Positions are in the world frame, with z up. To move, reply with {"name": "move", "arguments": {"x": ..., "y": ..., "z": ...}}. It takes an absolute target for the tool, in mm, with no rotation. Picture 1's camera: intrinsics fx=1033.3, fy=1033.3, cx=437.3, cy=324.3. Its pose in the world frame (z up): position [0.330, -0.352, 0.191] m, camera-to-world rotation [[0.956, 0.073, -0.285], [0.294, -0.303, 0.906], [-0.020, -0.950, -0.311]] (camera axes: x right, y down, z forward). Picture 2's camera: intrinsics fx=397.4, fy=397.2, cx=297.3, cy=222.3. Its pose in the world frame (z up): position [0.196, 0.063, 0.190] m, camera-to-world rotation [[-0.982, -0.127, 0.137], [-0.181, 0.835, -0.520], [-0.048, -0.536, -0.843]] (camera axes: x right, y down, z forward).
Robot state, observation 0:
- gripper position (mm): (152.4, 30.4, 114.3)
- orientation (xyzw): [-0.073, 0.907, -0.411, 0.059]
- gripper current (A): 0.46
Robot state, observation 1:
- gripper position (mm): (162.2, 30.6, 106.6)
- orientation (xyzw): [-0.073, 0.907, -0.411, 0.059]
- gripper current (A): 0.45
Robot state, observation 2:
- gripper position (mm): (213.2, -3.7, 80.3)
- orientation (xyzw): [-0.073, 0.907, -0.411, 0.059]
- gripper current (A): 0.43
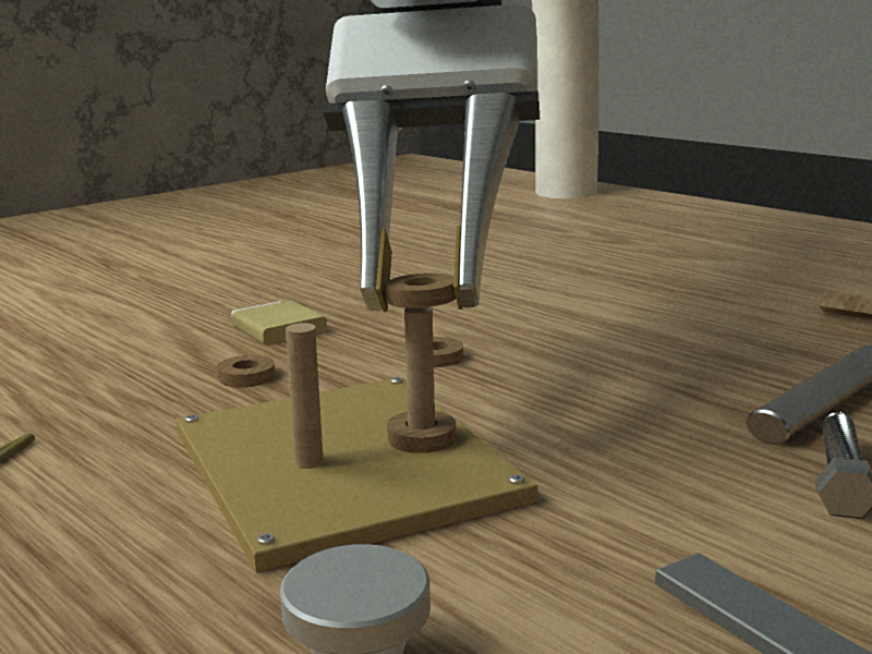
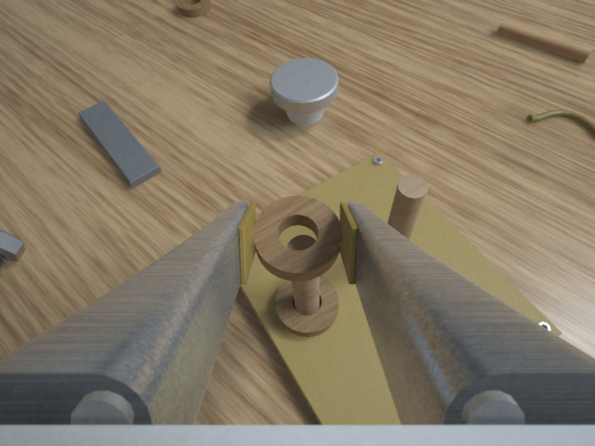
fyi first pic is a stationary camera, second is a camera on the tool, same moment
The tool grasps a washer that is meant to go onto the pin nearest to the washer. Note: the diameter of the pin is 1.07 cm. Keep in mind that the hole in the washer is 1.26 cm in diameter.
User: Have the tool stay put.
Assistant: {"name": "move", "arguments": {"x": 213.2, "y": -3.7, "z": 80.3}}
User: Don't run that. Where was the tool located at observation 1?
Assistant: (162.2, 30.6, 106.6)
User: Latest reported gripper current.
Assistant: 0.43 A
